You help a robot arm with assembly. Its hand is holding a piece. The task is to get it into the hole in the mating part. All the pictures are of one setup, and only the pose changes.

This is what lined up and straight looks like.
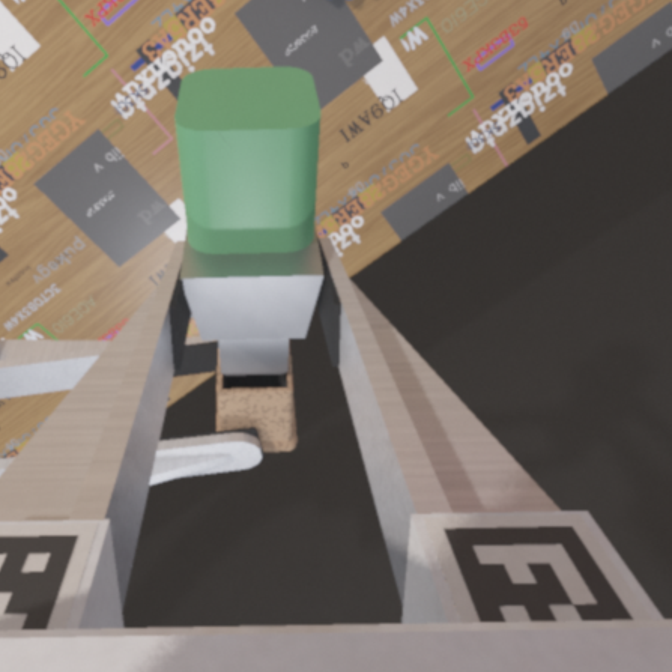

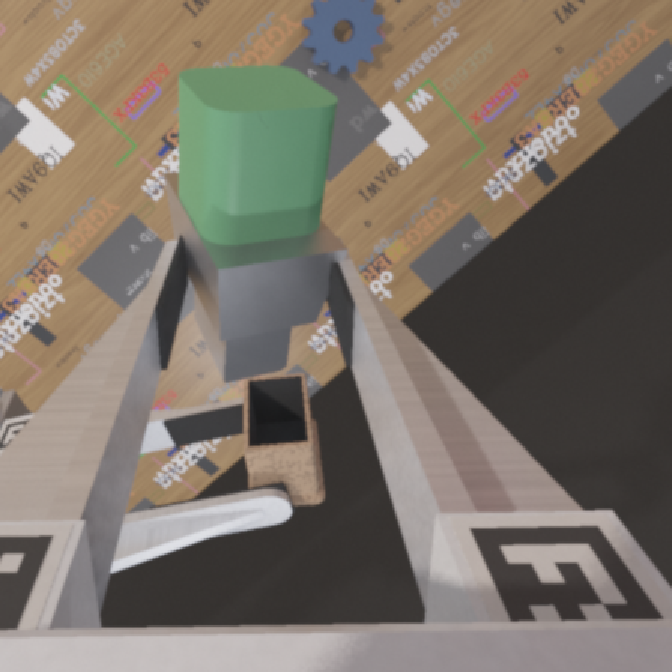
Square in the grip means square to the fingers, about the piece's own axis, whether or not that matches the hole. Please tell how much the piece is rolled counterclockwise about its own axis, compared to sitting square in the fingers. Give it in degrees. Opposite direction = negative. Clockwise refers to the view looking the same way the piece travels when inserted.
20
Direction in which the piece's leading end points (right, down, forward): [-0.06, 0.85, 0.53]
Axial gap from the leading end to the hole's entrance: 29.7 mm

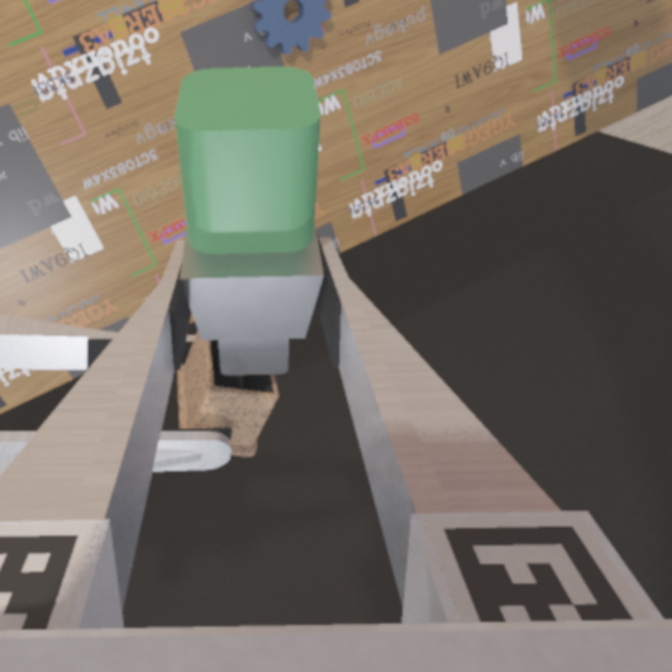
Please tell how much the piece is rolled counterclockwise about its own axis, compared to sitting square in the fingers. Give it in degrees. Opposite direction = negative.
0
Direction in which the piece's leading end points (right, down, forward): [0.03, 0.79, 0.62]
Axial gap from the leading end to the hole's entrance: 9.3 mm

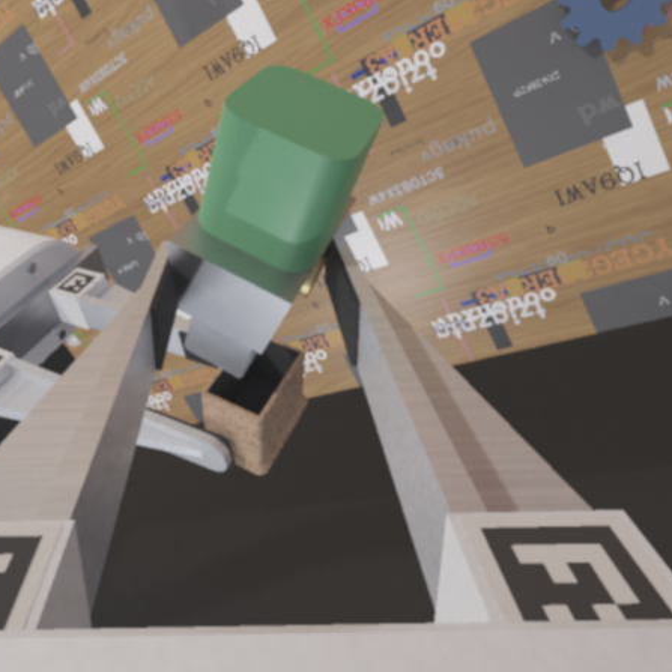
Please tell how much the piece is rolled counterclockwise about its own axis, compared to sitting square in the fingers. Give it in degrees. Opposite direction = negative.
-26
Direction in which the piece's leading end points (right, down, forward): [-0.22, 0.73, 0.64]
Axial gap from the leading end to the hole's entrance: 16.4 mm

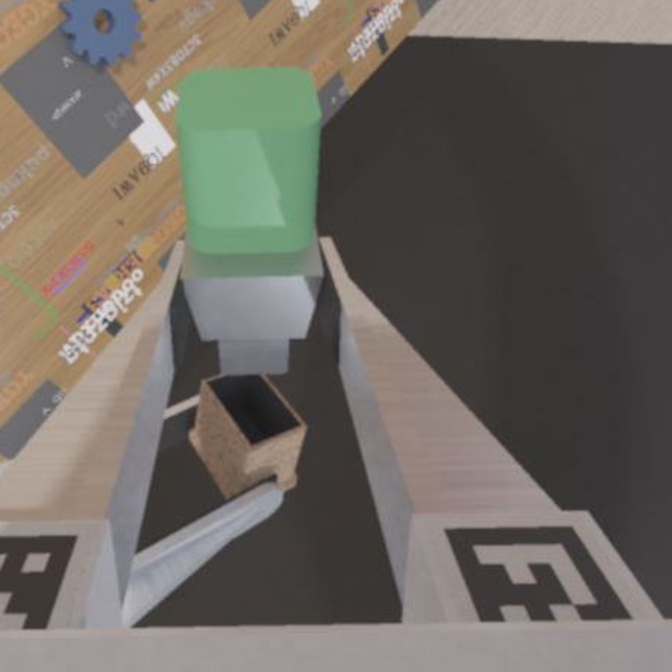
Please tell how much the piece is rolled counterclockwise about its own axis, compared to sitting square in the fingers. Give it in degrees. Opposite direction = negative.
0
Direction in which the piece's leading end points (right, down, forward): [0.03, 0.79, 0.62]
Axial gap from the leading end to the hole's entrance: 22.7 mm

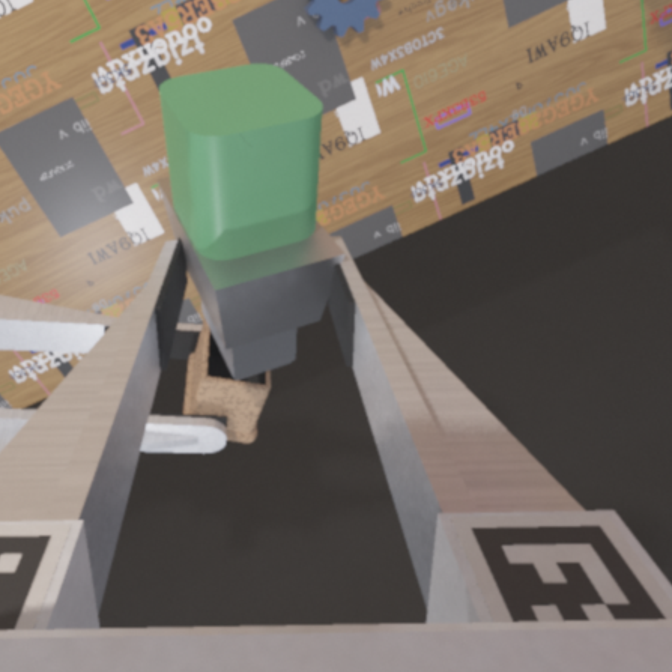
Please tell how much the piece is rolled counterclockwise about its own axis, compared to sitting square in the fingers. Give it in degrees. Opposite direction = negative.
21
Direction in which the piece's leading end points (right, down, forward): [0.03, 0.79, 0.62]
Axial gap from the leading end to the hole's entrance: 12.8 mm

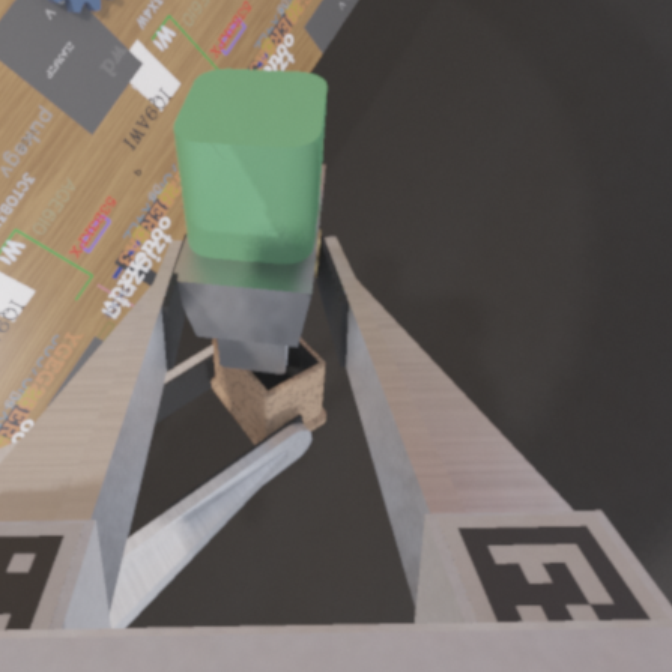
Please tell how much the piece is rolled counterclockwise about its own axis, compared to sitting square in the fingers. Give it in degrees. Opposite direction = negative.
-10
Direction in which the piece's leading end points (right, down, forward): [0.03, 0.74, 0.67]
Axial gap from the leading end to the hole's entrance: 3.3 mm

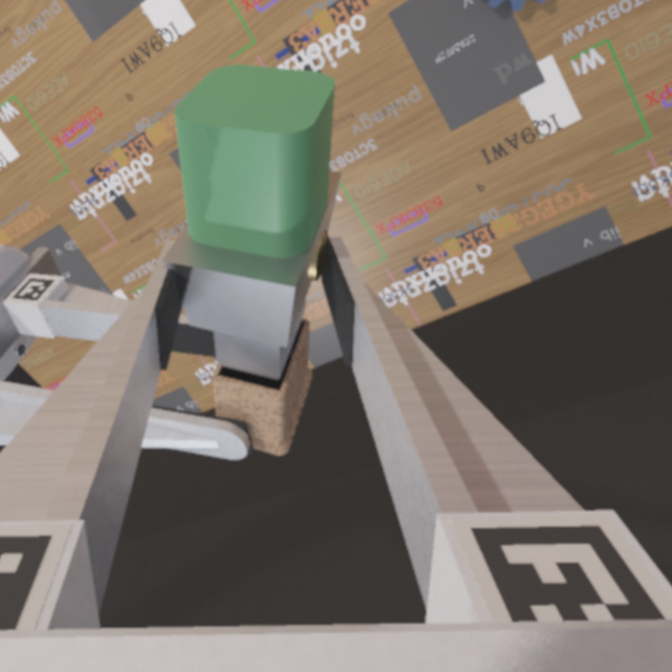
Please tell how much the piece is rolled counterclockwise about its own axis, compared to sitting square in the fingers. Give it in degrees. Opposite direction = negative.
-19
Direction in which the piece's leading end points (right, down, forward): [0.03, 0.79, 0.61]
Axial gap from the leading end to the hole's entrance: 2.3 mm
